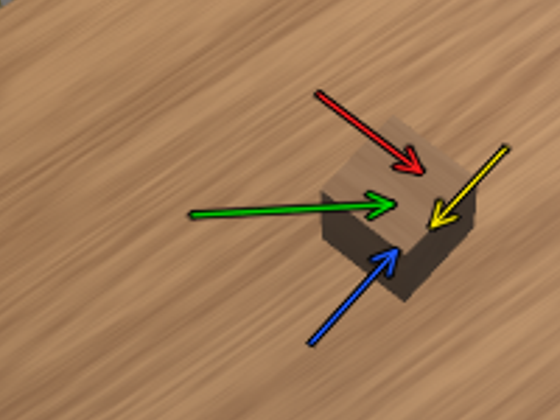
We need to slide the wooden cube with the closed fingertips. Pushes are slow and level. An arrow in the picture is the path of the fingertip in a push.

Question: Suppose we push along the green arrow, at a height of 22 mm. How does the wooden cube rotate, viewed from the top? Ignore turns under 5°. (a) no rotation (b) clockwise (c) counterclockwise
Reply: a

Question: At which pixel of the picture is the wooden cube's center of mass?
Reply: [398, 208]

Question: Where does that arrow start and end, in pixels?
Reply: From [192, 215] to [391, 204]
